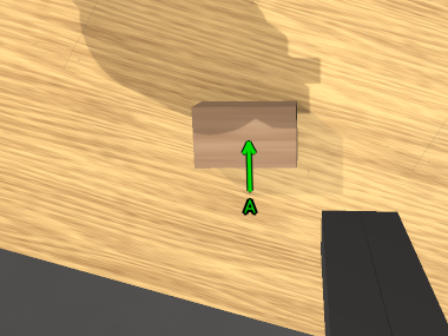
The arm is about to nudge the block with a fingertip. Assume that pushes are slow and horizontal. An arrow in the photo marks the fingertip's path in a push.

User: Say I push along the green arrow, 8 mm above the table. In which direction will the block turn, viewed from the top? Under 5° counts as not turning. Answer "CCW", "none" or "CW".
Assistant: none
